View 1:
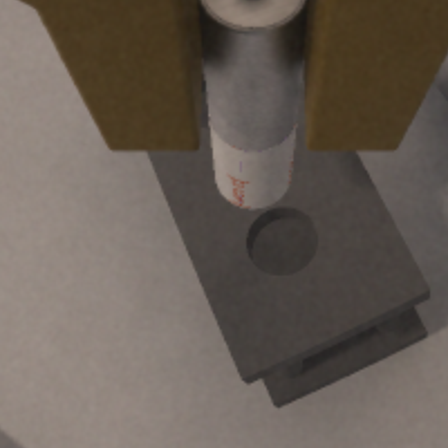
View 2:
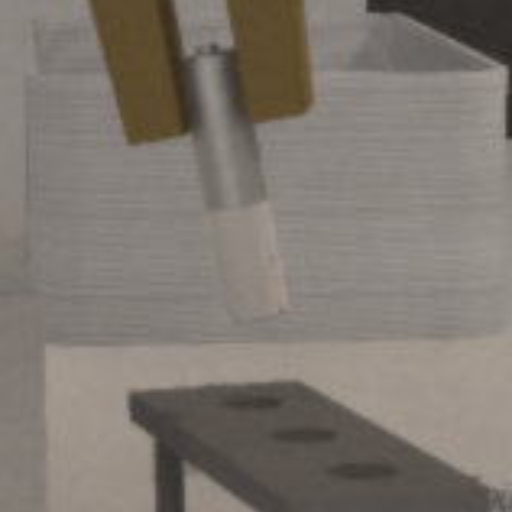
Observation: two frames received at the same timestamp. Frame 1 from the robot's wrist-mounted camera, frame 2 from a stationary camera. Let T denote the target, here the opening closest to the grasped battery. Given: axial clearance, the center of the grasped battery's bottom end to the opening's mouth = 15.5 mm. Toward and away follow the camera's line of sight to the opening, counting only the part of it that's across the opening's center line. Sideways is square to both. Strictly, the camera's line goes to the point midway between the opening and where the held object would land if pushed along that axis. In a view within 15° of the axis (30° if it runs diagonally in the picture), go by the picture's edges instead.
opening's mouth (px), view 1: (282, 240)
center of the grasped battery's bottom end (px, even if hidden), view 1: (253, 174)
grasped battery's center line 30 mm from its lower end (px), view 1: (253, 62)
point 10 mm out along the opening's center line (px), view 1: (271, 219)
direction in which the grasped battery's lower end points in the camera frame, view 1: [0.00, 0.48, 0.88]
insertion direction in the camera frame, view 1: [0.18, 0.46, 0.87]
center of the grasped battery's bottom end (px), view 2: (257, 316)
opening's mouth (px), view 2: (250, 403)
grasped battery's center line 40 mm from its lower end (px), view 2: (212, 76)
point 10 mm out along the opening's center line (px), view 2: (250, 344)
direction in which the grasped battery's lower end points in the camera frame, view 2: [0.18, 0.97, 0.17]
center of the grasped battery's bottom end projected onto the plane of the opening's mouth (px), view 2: (258, 408)
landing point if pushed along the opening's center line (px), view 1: (270, 212)
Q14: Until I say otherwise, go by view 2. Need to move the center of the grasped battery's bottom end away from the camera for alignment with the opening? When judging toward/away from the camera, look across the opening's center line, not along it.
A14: yes
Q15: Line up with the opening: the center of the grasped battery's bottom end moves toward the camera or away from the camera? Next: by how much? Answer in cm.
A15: away, 0.48 cm
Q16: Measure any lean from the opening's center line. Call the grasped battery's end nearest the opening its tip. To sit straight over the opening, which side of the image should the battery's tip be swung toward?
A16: Left
